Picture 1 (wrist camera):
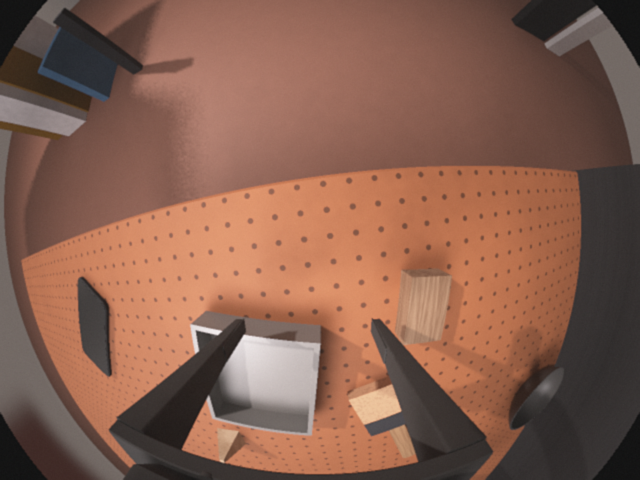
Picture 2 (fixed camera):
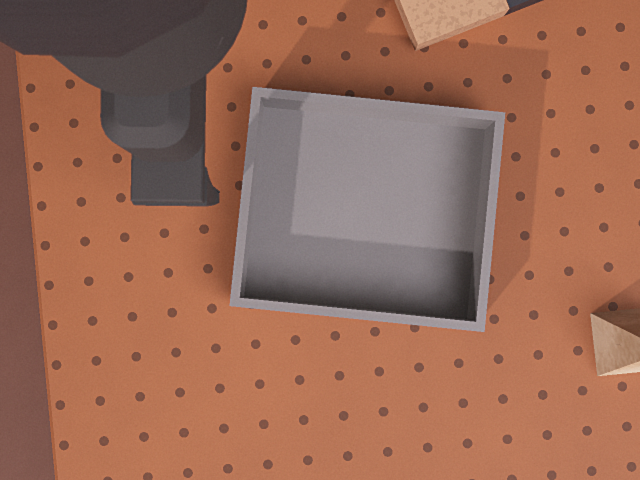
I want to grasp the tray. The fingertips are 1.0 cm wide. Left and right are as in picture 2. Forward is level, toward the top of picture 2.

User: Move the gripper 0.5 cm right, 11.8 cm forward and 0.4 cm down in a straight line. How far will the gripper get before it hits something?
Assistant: All the way
